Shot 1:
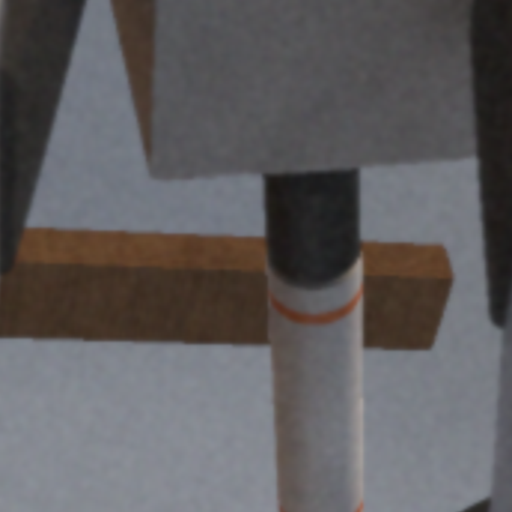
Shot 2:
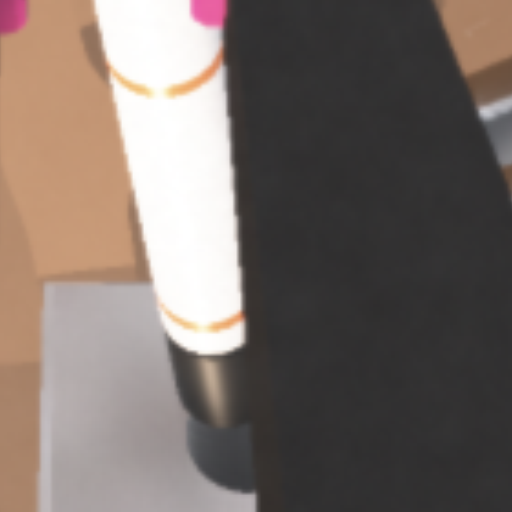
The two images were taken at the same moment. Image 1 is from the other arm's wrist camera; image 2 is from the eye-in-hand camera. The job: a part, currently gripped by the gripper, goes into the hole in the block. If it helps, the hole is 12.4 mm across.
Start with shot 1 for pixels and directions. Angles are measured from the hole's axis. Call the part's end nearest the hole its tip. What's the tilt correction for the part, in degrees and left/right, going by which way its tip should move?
4° right
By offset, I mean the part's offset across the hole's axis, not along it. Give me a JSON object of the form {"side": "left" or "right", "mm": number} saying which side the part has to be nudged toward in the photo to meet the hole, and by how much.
{"side": "right", "mm": 2}
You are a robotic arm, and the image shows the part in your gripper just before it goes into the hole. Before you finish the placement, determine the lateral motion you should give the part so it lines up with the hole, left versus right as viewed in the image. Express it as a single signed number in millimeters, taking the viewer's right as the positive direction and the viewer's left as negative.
+2 mm
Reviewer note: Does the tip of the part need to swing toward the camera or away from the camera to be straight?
The tip needs to swing 8° away from the camera.
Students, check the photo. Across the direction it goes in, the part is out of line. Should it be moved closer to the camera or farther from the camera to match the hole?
Closer
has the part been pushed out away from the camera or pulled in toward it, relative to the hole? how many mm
pushed out away from the camera, 2 mm
